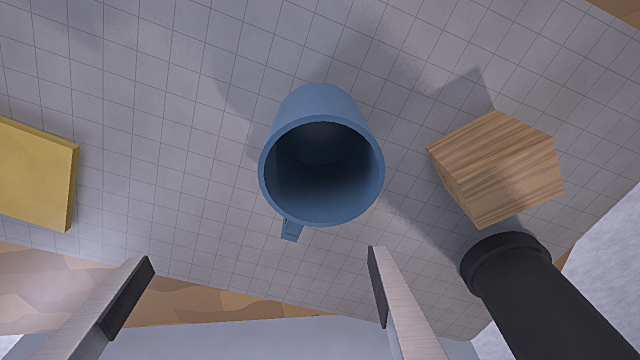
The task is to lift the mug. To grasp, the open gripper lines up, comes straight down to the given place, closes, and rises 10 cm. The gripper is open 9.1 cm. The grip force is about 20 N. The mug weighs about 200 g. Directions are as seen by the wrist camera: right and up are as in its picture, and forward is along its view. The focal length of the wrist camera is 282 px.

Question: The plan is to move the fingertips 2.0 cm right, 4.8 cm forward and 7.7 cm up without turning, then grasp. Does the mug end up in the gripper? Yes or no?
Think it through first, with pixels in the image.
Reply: Open fingertips: (233, 109) and (387, 102)
Their height above the table: 6.3 cm
Way in: clear.
The fingers overlap it by 2.4 cm from their tips.
They meet a corner or a slope.
That's too steep for friction to hold.
Answer: No
